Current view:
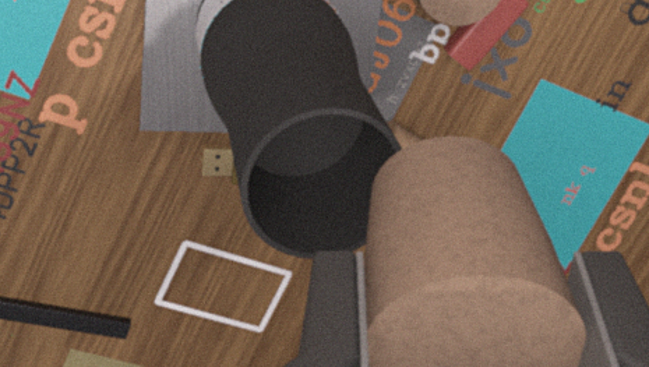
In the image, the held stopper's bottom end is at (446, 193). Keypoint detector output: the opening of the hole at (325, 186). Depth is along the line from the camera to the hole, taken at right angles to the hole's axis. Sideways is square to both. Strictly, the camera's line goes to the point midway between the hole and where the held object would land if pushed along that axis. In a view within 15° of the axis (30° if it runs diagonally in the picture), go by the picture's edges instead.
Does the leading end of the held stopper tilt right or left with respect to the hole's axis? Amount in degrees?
15° right
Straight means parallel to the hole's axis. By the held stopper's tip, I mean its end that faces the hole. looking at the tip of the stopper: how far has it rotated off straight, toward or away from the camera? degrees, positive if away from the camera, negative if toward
-8°
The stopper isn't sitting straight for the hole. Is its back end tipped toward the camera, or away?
Away
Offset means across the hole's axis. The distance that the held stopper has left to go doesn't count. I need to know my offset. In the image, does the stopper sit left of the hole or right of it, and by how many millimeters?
Right of it, 20.3 mm
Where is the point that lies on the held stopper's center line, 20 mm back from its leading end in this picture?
(460, 279)
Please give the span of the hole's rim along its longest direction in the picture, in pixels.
157
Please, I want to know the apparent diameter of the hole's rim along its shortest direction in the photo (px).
135
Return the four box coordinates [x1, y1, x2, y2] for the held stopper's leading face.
[371, 136, 520, 246]
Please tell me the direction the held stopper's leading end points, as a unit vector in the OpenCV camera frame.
[0.00, -0.54, 0.84]
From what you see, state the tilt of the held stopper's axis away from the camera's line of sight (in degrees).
45
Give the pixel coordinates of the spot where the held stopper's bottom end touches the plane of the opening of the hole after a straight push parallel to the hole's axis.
(415, 145)
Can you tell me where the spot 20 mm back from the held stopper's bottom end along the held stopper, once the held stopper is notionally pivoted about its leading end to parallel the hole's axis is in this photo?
(485, 255)
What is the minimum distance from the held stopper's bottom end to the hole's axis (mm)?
20.4
